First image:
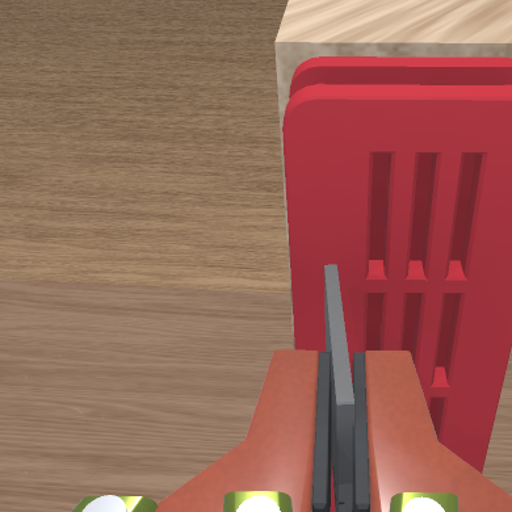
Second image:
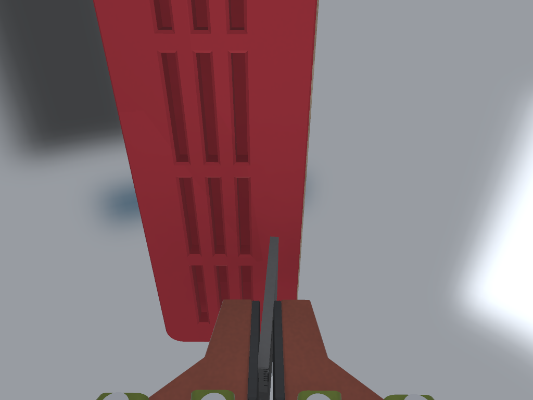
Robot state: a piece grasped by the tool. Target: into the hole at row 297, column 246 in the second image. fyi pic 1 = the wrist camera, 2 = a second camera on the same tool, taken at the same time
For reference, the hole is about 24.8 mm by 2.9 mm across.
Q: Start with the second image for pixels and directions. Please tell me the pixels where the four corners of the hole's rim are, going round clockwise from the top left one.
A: [240, 267], [250, 267], [252, 323], [243, 323]

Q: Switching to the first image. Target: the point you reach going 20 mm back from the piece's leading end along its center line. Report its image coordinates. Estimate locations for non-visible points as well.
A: [339, 407]

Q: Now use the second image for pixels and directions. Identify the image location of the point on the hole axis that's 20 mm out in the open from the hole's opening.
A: [242, 355]

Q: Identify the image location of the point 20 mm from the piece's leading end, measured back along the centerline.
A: [268, 337]

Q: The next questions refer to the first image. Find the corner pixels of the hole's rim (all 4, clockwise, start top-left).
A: [373, 155], [391, 155], [384, 277], [368, 277]

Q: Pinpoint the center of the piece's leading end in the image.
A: [331, 323]

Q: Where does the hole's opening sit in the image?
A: [379, 220]

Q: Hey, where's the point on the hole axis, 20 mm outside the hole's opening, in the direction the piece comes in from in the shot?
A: [386, 304]

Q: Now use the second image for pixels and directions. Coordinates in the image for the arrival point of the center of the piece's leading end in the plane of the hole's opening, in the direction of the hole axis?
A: [273, 252]

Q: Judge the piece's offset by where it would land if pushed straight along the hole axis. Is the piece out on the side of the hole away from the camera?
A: No

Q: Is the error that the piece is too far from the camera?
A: No

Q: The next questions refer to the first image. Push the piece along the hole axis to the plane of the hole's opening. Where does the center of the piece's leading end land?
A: [331, 300]

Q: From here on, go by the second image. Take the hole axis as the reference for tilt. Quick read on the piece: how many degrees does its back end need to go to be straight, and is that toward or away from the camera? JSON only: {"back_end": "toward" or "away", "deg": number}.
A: {"back_end": "toward", "deg": 10}

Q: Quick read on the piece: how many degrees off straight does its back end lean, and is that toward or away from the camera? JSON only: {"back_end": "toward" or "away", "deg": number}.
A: {"back_end": "away", "deg": 10}

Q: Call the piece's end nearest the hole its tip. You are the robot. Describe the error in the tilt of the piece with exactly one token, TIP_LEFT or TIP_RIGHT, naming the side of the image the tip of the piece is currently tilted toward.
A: TIP_RIGHT

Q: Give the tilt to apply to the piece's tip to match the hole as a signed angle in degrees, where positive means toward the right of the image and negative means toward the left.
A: -4°

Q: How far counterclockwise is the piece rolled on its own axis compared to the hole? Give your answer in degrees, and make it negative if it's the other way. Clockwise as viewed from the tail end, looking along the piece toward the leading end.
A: 0

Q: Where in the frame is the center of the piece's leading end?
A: [274, 266]

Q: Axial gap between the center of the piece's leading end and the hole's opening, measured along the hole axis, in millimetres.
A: 6 mm

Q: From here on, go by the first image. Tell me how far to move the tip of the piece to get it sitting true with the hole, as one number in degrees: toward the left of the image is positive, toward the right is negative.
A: -5°
